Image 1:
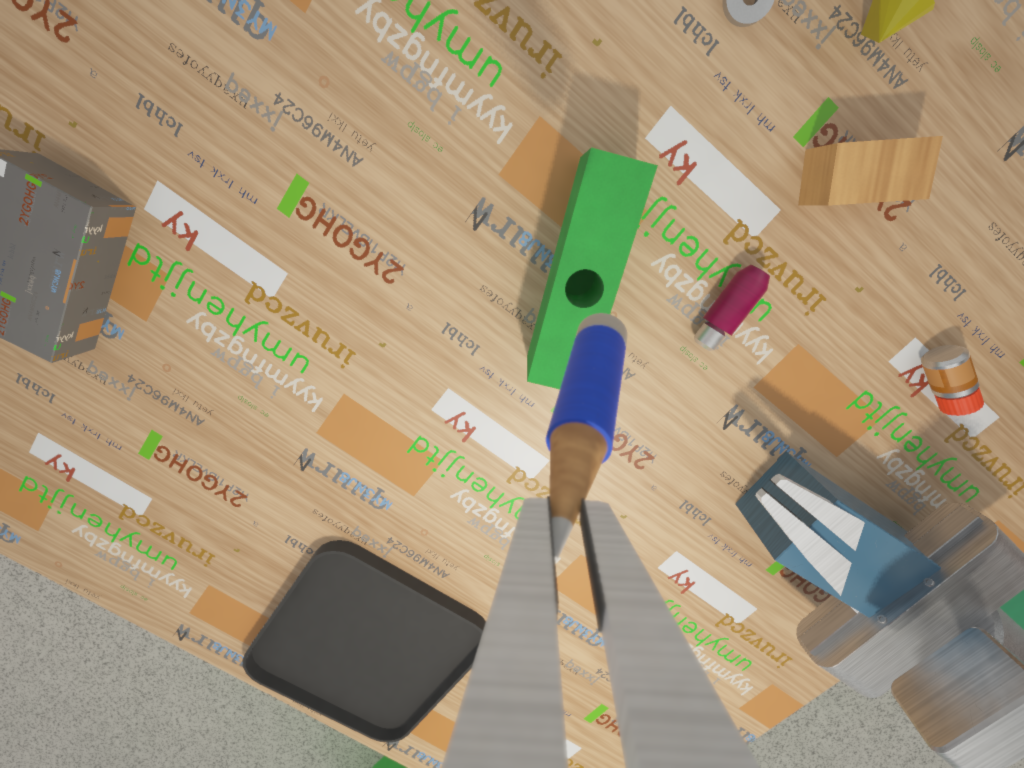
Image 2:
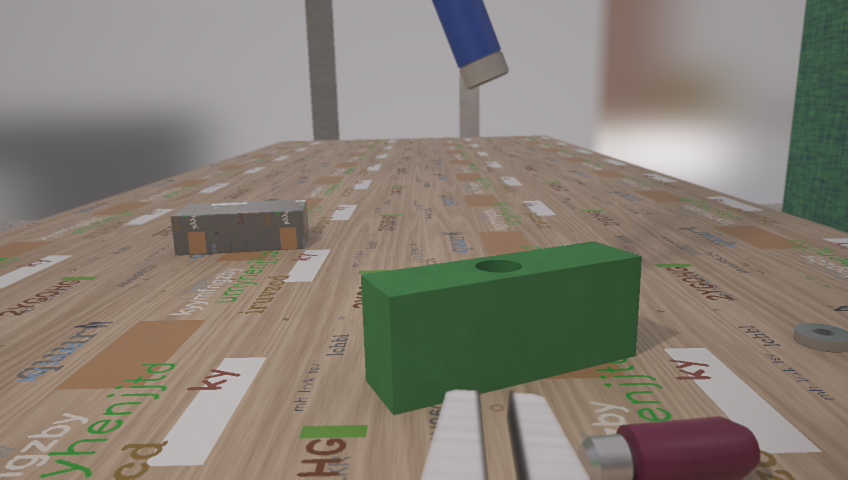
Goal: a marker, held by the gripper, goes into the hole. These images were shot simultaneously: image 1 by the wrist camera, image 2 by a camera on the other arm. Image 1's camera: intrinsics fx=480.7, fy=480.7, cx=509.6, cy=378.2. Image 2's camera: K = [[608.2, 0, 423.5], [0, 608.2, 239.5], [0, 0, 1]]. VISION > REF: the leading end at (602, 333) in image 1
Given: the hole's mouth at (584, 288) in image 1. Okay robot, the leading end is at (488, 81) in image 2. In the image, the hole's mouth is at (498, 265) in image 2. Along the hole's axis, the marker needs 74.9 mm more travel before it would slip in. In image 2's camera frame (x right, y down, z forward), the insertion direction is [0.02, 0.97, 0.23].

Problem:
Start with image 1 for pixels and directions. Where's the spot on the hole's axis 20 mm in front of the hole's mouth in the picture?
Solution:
(589, 295)
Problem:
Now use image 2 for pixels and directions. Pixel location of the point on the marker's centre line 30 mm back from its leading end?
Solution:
(459, 6)
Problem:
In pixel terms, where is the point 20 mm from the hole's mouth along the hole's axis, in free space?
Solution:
(498, 219)
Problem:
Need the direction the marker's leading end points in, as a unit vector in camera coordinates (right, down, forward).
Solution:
[0.39, 0.90, 0.21]
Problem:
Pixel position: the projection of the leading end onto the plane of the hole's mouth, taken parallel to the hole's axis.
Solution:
(488, 266)
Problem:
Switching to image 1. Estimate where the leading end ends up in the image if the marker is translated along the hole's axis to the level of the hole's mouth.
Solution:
(580, 296)
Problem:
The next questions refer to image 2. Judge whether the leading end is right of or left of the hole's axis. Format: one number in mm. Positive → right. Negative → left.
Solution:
-4
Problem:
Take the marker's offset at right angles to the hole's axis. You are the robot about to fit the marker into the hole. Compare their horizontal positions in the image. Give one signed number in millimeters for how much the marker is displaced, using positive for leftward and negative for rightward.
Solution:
+4 mm
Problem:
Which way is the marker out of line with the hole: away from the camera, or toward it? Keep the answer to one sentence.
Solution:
It is out of line toward the camera.
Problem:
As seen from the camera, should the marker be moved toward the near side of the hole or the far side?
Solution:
far
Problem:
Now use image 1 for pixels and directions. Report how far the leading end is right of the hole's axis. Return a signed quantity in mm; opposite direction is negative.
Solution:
-2
